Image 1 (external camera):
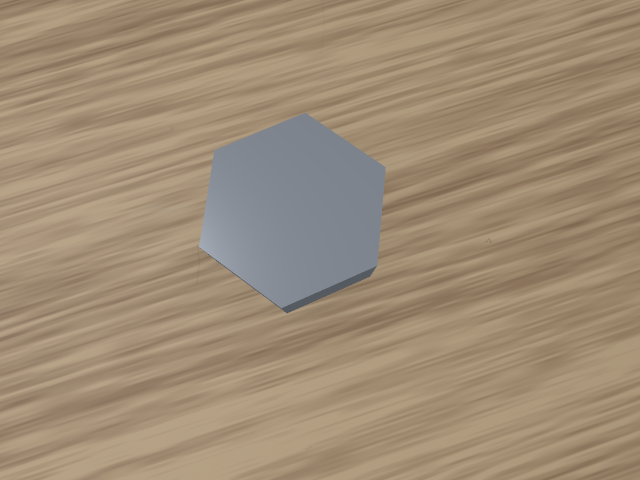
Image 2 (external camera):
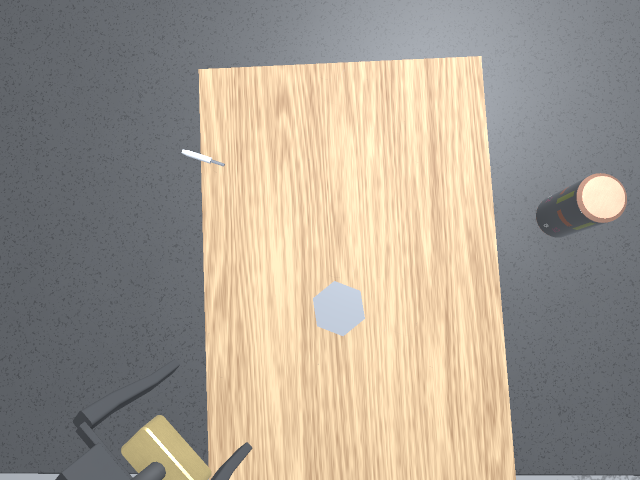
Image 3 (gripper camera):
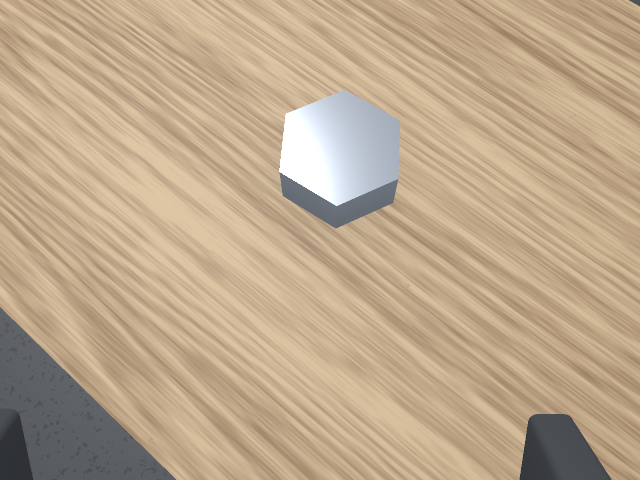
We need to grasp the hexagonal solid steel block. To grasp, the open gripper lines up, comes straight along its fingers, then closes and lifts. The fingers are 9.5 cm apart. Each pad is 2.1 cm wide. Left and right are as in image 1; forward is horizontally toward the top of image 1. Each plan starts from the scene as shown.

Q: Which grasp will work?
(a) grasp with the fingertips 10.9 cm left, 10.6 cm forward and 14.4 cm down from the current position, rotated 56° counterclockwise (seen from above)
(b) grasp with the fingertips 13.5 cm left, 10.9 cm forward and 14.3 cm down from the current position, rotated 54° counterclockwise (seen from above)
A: (b)
